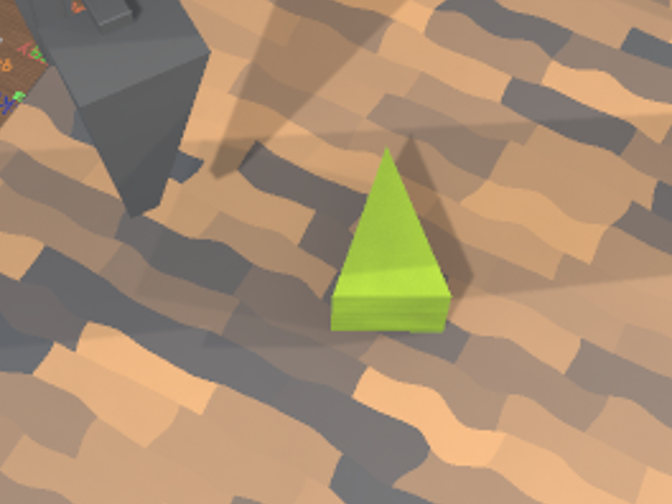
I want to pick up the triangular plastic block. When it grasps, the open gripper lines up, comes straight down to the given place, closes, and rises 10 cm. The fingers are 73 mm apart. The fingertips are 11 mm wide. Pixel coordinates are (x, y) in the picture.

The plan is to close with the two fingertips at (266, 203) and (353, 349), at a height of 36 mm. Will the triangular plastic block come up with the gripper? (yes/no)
no
